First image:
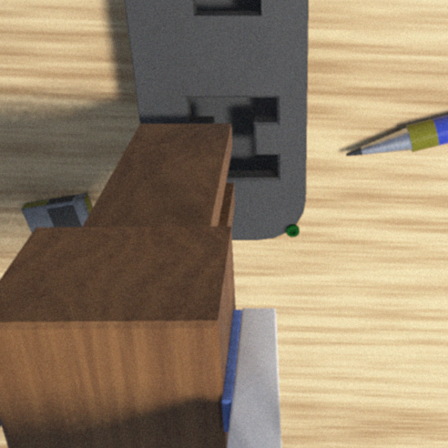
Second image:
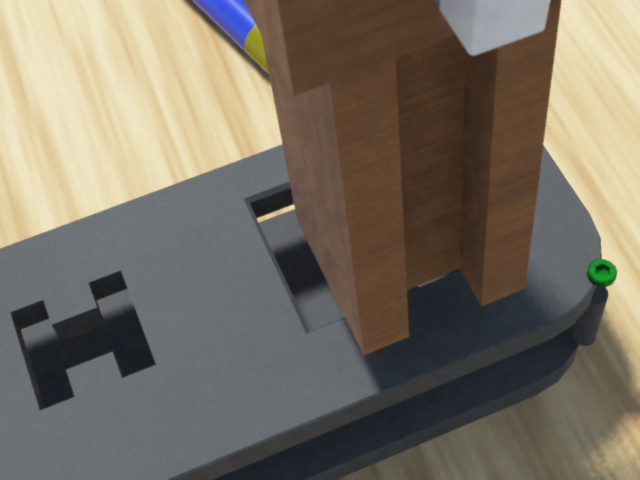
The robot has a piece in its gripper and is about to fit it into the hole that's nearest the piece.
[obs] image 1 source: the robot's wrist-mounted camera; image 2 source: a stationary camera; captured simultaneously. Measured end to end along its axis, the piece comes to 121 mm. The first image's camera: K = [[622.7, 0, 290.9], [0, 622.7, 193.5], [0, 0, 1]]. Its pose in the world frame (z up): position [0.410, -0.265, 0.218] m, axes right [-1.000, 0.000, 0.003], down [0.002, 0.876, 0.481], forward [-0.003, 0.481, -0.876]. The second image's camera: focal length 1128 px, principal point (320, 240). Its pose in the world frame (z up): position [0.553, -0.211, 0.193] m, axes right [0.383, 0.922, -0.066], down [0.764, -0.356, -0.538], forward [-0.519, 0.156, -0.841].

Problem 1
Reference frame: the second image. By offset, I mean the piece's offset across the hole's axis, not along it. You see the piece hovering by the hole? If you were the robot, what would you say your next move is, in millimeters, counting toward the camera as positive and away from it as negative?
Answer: -13 mm

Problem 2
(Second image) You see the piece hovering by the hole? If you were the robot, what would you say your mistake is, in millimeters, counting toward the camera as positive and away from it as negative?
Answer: +13 mm

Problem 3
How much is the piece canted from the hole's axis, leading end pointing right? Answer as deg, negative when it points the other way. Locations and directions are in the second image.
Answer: 1

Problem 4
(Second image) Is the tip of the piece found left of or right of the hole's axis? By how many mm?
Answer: Right, 11 mm

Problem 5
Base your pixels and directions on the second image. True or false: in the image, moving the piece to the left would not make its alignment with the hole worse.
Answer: True

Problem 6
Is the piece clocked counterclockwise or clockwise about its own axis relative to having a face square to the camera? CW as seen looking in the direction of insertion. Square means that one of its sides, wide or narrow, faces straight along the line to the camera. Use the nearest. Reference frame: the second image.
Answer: Counterclockwise
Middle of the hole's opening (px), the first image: (233, 139)
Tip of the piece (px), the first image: (189, 165)
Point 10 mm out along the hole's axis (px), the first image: (231, 150)
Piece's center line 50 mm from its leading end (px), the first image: (167, 233)
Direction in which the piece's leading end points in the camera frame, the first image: [-0.01, -0.46, 0.89]
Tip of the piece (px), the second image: (407, 253)
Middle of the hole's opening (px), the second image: (353, 232)
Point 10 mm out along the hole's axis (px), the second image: (351, 206)
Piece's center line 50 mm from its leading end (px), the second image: (400, 85)
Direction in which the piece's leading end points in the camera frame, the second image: [0.09, 0.54, 0.84]
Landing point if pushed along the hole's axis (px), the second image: (407, 284)
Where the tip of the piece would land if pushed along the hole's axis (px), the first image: (193, 151)

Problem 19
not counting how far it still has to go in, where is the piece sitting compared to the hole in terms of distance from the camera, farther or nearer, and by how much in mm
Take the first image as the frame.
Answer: farther, 9 mm
